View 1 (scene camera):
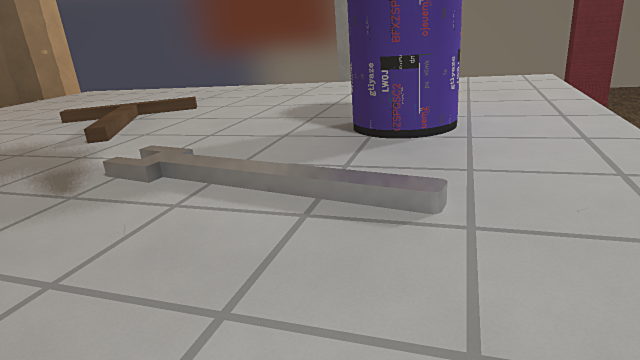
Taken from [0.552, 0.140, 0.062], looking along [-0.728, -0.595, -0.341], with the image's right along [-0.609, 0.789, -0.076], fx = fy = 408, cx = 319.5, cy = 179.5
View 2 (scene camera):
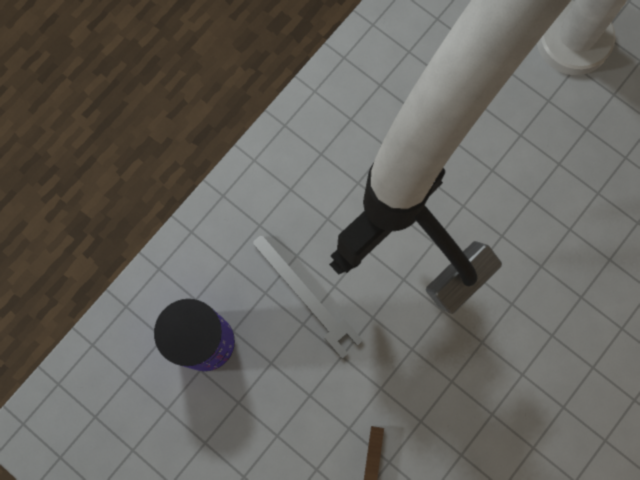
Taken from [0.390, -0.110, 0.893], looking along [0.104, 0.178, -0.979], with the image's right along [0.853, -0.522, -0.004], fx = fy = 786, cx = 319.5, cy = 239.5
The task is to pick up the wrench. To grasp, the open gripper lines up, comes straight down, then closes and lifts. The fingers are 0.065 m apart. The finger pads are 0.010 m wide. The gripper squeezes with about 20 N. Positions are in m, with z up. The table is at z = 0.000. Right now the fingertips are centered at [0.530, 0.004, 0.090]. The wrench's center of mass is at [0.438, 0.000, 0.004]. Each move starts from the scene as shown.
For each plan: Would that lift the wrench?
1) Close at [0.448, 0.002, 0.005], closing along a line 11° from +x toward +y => Yes
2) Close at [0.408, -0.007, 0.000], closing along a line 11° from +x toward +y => No
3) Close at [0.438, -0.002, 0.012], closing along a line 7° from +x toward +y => No
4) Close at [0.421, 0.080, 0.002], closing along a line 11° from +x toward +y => Yes
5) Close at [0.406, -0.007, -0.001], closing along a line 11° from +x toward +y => No
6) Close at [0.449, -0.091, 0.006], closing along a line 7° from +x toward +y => No
